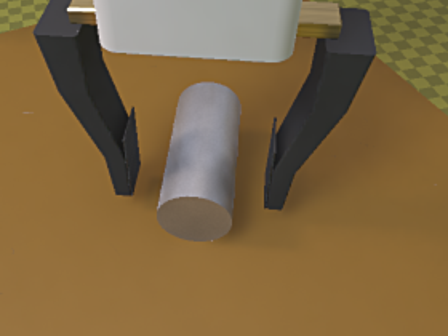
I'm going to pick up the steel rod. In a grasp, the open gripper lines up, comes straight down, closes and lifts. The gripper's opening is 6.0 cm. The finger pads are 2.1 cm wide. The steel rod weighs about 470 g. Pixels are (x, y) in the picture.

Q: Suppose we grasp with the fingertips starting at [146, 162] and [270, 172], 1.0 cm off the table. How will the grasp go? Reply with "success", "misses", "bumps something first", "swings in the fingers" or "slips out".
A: success
